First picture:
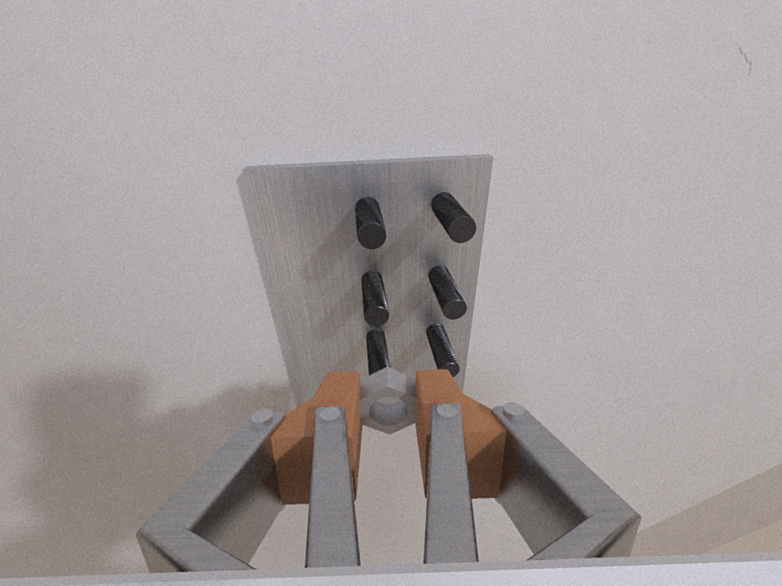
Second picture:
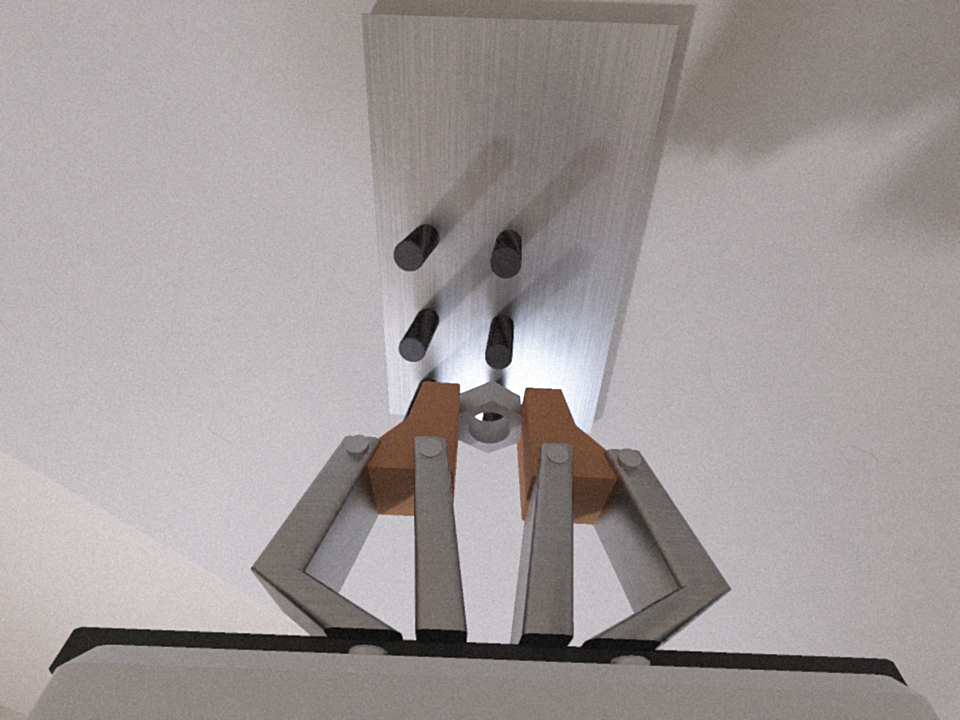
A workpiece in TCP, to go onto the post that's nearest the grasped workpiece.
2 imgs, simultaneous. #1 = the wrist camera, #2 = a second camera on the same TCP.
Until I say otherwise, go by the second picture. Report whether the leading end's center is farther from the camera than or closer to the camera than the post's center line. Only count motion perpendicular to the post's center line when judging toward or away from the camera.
closer
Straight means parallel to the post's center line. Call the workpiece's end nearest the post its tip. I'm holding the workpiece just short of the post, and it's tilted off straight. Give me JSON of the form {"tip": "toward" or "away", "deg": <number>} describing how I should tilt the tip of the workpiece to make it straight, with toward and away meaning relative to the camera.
{"tip": "away", "deg": 6}
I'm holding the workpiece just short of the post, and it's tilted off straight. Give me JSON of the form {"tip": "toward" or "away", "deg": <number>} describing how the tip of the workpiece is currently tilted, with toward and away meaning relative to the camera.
{"tip": "toward", "deg": 6}
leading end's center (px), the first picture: (388, 390)
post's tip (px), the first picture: (376, 317)
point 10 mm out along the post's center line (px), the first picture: (378, 333)
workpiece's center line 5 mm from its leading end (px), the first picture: (388, 402)
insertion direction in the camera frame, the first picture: [-0.11, -0.53, 0.84]
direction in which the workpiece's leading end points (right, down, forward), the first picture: [-0.02, -0.45, 0.89]
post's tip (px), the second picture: (498, 357)
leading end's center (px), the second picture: (489, 406)
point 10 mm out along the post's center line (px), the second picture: (496, 372)
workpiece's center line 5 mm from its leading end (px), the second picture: (489, 419)
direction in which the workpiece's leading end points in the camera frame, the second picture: [0.01, -0.57, 0.82]
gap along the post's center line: 34 mm
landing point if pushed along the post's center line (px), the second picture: (496, 350)
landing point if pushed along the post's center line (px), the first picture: (379, 322)
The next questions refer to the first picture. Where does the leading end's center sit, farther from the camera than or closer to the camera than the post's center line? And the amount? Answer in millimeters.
3 mm farther
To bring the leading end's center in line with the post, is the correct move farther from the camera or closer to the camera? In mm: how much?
3 mm closer
